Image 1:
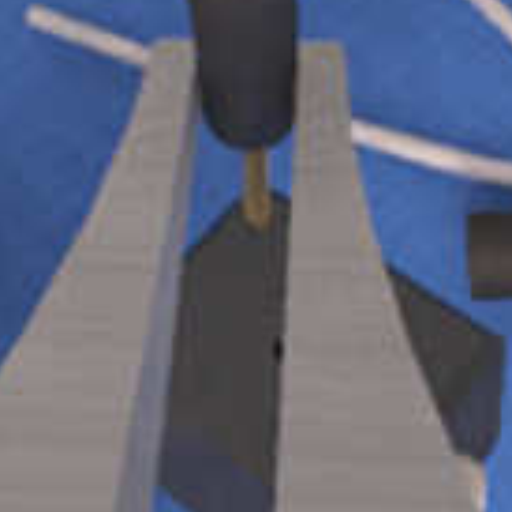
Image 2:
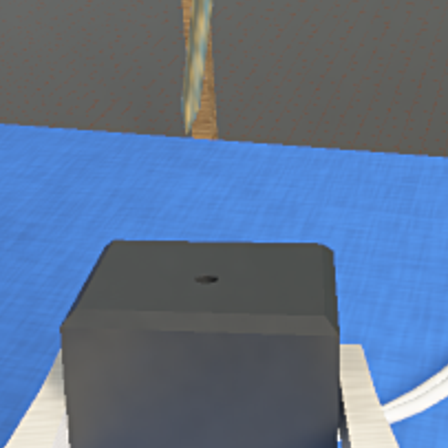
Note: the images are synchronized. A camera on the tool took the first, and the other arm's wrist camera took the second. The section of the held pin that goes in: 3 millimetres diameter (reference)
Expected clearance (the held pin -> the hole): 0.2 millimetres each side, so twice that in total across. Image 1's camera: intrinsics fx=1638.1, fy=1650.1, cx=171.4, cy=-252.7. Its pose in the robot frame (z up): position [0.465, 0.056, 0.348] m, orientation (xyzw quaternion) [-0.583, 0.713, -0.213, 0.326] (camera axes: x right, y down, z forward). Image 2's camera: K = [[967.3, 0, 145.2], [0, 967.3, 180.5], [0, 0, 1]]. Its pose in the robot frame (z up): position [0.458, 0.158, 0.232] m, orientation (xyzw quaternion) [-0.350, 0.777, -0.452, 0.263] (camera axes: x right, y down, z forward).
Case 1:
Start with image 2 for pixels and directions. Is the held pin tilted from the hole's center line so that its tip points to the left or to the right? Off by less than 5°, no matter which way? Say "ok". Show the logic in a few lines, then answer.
Tip at (187, 133)
10 mm back along its center line: (194, 72)
If it were straight, that would be at (185, 68)
The difference has a component of 8.9 px to the right
At about 6.74 px/mm, that's 8.9 / 6.74 = 1.3 mm
Its tail end leans asin(1.3 / 10) = 7° that way, so its tip points to the left
Final answer: Left
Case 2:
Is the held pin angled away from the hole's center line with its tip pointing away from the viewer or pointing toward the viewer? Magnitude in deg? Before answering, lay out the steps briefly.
Tip at (187, 133)
10 mm back along its center line: (194, 72)
If it were straight, that would be at (185, 68)
The difference has a component of 2.2 px toward the viewer
At about 1.2 px/mm, that's 2.2 / 1.2 = 1.8 mm
Its tail end leans asin(1.8 / 10) = 10° that way, so its tip points away from the viewer
Final answer: Away, 10°
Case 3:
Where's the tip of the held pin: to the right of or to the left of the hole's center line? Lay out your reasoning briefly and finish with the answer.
Tip at (187, 133), hole at (206, 278)
Gap along the axis ≈ 24.2 mm
Pushed straight in, it lands at (191, 280)
Its miss has a component of 14.9 px to the left
Scale that way ≈ 6.26 px/mm
Offset = 14.9 / 6.26 = 2.4 mm
Final answer: Left
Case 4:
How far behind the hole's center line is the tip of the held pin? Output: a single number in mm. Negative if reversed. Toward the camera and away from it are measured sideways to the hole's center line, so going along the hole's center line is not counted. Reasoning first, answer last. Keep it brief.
Image 2: tip at (187, 133), hole at (206, 278)
Image 1: tip at (260, 228), hole at (287, 347)
Let g be the gap along the axis, d the offset away from image 2's camera, and s the offset to the right in image 2
s ≈ -2.4 mm
In image 2 it looks 22.1 mm out along the axis: 0.92 g + 0.38 d = 22.1
In image 1 it looks -2.3 mm across the axis (right is positive): 0.57 d + 0.82 s = -2.3
Solving: g = 24.3 mm, d = -0.6 mm
Final answer: -0.6
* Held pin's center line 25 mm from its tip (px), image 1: (253, 135)
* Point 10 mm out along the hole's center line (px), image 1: (284, 302)
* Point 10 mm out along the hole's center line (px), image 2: (204, 219)
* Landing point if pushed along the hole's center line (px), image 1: (269, 342)
